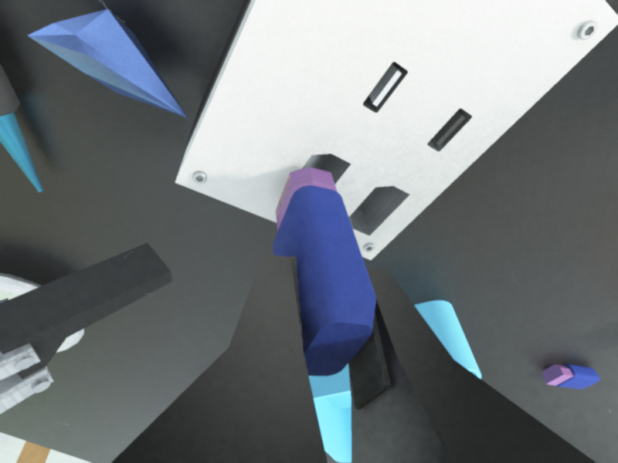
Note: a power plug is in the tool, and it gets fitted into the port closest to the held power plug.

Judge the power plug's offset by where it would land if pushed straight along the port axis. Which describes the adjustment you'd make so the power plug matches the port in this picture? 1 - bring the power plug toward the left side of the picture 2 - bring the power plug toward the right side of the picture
2

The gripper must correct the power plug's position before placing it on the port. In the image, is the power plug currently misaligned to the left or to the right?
To the left

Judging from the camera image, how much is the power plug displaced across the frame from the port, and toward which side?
4.9 mm toward the left

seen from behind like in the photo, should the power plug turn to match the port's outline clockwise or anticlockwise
clockwise

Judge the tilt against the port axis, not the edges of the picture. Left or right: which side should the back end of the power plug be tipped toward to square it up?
Left

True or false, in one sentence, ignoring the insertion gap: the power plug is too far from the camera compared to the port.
True, it is too far from the camera.

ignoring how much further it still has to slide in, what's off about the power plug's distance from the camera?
it's too far

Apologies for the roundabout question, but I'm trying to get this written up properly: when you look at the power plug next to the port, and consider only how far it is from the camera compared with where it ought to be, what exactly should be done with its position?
Move it closer to the camera
